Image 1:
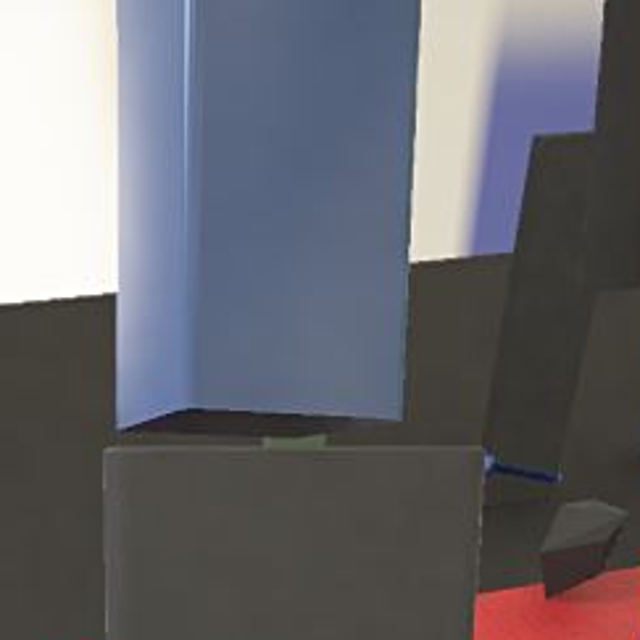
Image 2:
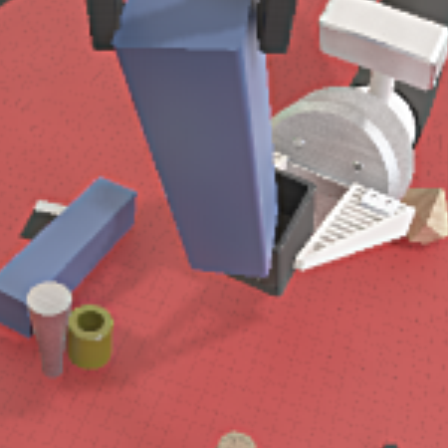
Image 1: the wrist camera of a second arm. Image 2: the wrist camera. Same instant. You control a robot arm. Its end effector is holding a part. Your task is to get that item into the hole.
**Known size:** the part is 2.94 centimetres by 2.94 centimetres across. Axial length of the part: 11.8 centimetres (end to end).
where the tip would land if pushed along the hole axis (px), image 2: (235, 243)
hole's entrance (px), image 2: (258, 201)
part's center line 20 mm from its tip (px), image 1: (253, 268)
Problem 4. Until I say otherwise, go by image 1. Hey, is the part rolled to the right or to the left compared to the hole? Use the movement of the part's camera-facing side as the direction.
right
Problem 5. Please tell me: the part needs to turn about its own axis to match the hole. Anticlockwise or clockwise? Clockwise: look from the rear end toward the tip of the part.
clockwise
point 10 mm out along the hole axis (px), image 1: (275, 359)
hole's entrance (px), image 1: (273, 453)
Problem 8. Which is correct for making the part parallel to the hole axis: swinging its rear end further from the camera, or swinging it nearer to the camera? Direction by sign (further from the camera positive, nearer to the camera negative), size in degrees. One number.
-2
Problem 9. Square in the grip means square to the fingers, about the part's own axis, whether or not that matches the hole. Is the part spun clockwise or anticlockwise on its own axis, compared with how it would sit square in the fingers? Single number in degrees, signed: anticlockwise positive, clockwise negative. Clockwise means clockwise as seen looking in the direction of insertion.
-10
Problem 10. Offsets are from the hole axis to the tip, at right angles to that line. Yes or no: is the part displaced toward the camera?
No
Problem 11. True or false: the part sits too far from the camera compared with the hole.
True
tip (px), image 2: (234, 238)
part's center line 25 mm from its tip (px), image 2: (227, 204)
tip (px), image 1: (249, 425)
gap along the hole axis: 4.5 mm
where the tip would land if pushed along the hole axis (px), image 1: (249, 460)
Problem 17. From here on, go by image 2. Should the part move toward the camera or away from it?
away
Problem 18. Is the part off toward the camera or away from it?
toward
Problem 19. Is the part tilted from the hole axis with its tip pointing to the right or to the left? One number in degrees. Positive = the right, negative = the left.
1
